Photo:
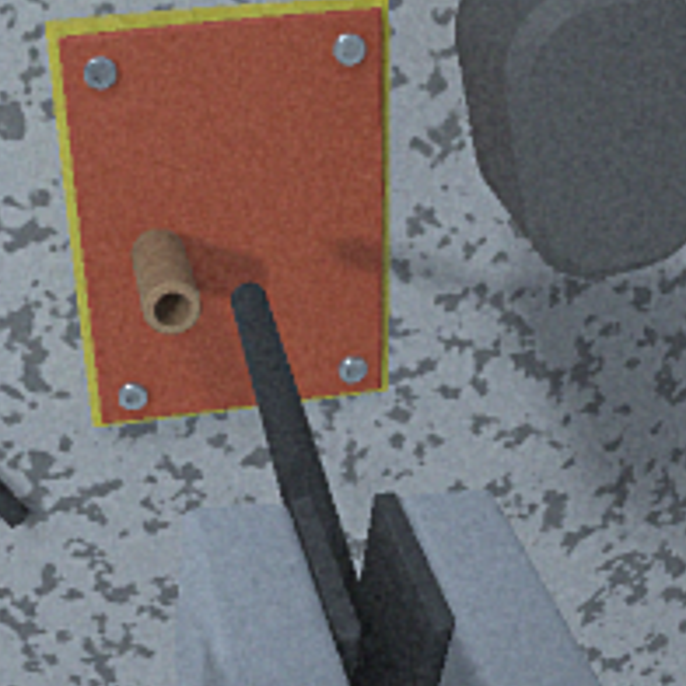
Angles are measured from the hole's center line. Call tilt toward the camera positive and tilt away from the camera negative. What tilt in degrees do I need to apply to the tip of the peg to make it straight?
+2°
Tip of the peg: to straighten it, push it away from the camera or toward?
Toward
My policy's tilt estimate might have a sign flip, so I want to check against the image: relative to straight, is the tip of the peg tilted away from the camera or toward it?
The tip is tilted away from the camera.
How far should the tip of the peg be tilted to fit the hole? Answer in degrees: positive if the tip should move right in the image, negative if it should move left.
-2°
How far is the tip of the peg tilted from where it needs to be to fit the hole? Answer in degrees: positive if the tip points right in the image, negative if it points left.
+2°
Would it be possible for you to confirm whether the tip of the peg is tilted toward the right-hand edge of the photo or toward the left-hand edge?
It is tilted toward the right-hand edge.
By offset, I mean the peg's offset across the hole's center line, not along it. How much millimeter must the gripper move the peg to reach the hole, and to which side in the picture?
10.1 mm to the left
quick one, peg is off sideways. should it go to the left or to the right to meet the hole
to the left
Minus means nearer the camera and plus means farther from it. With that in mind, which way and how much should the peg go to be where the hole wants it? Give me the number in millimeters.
+3.8 mm
